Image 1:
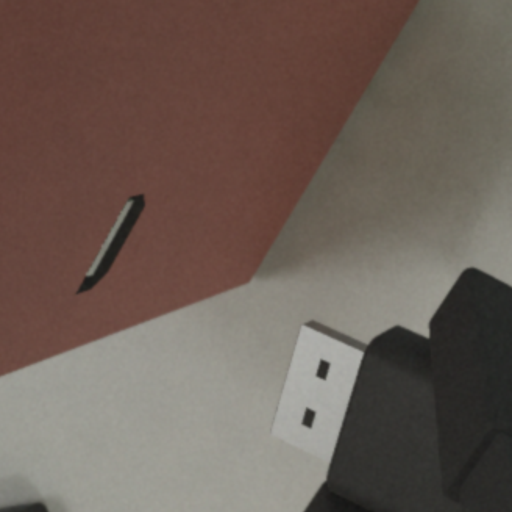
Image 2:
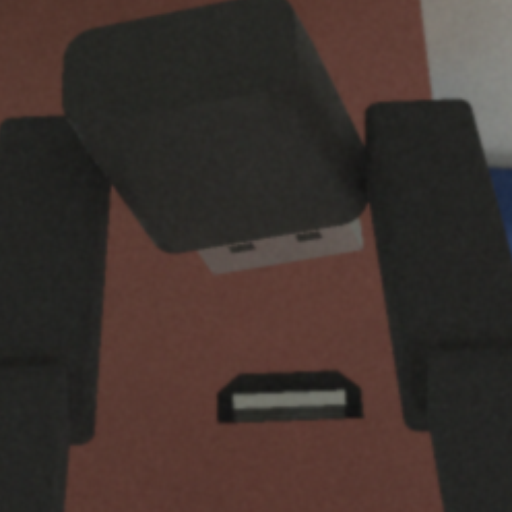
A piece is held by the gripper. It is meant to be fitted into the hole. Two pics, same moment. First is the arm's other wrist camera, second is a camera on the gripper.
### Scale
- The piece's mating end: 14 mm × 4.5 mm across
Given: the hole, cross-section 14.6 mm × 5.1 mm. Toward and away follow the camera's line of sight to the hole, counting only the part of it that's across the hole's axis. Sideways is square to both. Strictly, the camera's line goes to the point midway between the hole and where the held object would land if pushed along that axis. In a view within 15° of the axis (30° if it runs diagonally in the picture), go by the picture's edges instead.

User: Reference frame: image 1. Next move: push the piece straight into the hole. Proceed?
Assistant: No. Swing the piece's back end 14 degrees toward the bottom of the picture and 7 degrees away from the viewer, pivoting on its leading end. Shift the piece 1.6 mm toward the bottom of the picture and 3.1 mm toward the viewer. Then slide it straight in.
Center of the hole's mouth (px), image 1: (114, 243)
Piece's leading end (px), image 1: (292, 374)
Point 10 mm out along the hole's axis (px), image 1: (175, 294)
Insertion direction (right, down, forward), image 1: [-0.76, -0.58, 0.28]
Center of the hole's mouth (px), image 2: (289, 396)
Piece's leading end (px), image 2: (286, 240)
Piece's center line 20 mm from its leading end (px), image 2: (222, 133)
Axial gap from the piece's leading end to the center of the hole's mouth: 26.4 mm
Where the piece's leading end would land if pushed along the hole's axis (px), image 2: (287, 363)
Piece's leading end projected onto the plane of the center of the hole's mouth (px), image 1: (130, 238)
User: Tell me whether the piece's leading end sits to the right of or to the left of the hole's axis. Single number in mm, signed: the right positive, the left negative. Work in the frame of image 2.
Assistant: -0.2
